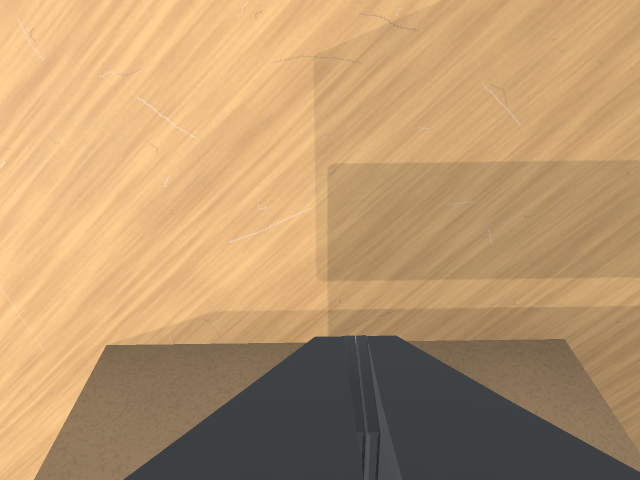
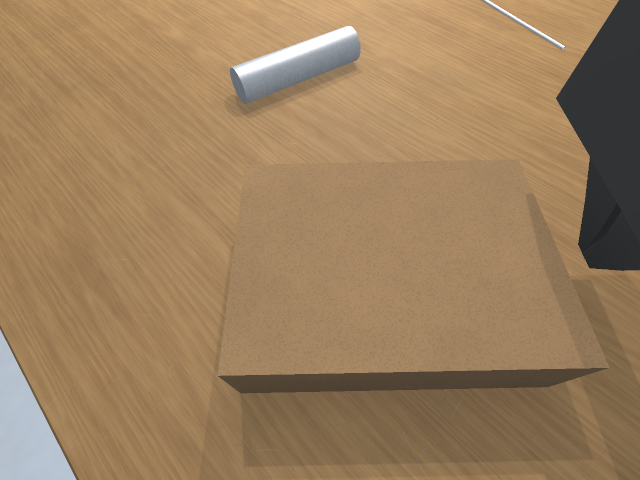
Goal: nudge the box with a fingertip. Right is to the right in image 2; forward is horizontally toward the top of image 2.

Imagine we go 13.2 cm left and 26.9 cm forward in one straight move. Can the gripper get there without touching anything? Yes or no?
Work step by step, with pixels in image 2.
Path of the gripper's tip: [593, 256] to [352, 25]
Height above the table: 4.3 cm to 4.3 cm
After 4.5 cm, a finger hits the box at [539, 206].
Answer: No
